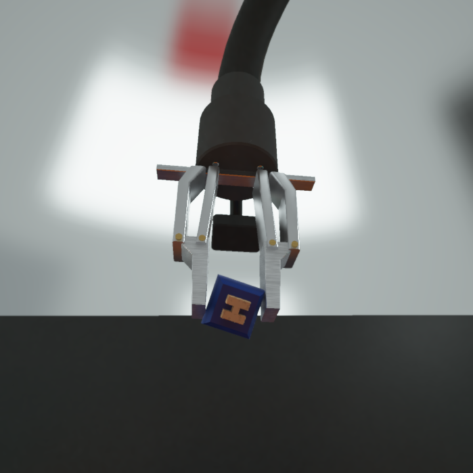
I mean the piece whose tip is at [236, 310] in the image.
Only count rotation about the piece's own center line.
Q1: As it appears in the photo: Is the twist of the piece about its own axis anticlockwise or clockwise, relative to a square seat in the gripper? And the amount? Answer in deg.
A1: clockwise, 16 degrees

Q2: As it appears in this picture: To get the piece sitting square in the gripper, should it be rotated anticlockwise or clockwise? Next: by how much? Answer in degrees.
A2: anticlockwise, 16 degrees

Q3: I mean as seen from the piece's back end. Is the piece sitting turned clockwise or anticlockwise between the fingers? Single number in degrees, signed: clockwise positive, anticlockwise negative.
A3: -16

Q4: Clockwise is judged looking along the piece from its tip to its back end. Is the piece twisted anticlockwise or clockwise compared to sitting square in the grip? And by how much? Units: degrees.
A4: clockwise, 16 degrees
